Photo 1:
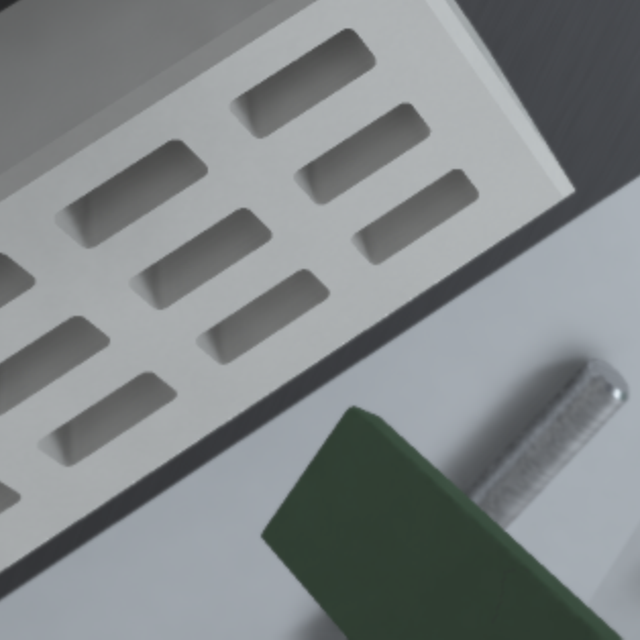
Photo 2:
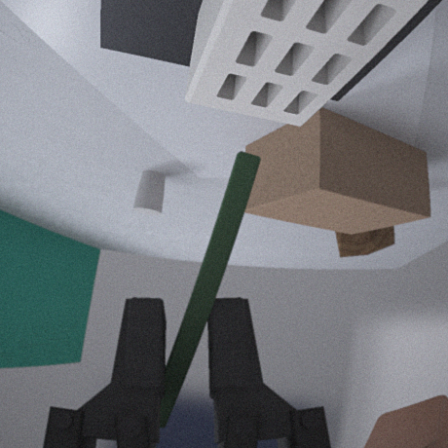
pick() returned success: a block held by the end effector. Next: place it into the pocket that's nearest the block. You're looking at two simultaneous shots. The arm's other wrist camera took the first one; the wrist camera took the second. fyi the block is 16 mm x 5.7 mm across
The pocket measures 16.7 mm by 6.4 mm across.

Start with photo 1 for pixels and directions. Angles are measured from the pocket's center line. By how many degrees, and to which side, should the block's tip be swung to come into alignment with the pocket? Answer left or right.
21.6 degrees, right
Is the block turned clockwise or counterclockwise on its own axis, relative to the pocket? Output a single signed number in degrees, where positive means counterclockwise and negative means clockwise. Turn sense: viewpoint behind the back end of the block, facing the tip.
+11.7
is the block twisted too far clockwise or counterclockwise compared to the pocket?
counterclockwise
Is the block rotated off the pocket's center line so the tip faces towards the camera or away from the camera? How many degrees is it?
Away, 3.5°
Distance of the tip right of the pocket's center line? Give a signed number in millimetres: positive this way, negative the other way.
+2.3
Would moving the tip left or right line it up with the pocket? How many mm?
Left, 2.3 mm
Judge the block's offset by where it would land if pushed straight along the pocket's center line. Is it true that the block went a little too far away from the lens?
No
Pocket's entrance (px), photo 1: [263, 317]
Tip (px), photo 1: [320, 474]
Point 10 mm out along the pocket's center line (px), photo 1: [275, 370]
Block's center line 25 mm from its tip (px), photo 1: [463, 620]
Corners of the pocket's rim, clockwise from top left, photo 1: [191, 340], [305, 266], [333, 294], [222, 367]
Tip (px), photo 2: [248, 154]
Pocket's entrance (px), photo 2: [253, 49]
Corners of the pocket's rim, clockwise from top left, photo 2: [251, 30], [274, 35], [254, 67], [234, 62]
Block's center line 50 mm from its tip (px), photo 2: [190, 329]
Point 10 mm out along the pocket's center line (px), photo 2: [251, 79]
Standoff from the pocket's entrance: 30.3 mm
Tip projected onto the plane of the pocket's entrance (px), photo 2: [255, 57]
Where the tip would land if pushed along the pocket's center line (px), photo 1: [278, 293]
